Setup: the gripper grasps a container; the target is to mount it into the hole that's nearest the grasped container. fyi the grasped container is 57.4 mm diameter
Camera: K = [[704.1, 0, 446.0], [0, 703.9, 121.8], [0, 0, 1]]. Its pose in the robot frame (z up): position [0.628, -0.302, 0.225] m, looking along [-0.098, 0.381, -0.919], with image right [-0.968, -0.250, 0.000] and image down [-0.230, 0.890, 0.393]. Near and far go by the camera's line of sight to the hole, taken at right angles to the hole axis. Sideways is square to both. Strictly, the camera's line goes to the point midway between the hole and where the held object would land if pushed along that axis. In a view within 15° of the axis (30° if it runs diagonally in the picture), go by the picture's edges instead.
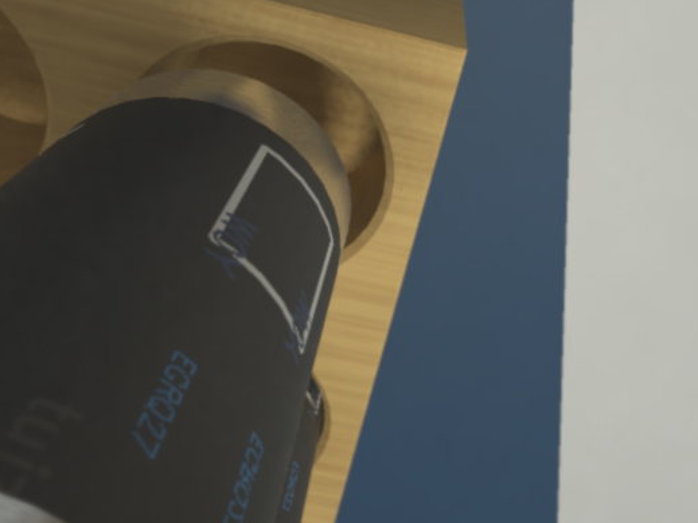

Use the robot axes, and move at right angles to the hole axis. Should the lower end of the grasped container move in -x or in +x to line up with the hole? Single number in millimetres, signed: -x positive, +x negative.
5
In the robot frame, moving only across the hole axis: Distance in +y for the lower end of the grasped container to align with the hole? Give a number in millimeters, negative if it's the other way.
-2
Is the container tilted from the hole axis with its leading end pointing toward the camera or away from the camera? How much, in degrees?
0°
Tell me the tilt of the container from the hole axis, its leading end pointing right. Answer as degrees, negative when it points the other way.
0
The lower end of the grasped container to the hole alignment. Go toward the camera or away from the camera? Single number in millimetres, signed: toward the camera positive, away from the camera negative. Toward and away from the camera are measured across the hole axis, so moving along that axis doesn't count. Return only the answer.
3
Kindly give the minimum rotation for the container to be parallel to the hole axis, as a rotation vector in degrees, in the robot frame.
[0, 0, 0]
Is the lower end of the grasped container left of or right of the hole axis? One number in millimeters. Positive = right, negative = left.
-4
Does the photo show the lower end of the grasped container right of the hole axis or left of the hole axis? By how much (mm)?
4 mm left
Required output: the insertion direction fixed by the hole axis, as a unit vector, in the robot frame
[0.00, 0.00, -1.00]
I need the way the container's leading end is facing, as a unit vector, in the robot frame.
[-0.01, 0.00, -1.00]
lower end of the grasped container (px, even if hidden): [217, 193]
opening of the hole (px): [255, 168]
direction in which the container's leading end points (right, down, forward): [0.01, -0.39, 0.92]
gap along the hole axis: 11 mm
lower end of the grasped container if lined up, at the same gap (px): [243, 191]
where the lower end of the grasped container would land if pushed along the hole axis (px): [231, 170]
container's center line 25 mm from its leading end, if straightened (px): [176, 260]
